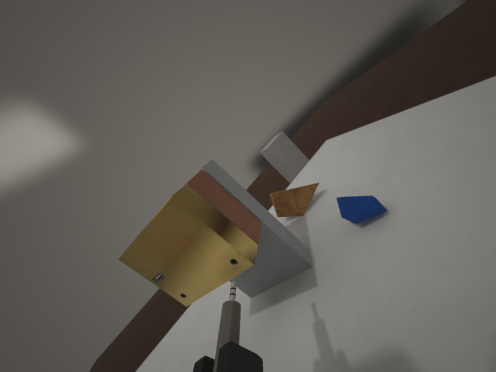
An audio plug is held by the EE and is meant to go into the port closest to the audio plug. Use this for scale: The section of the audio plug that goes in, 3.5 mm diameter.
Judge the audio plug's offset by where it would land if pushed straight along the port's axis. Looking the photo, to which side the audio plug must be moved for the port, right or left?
Left
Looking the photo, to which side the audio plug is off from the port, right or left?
Right
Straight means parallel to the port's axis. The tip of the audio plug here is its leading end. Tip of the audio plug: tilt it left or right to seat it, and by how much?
Right by 8.2°
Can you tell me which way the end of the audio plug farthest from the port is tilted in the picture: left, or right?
Right
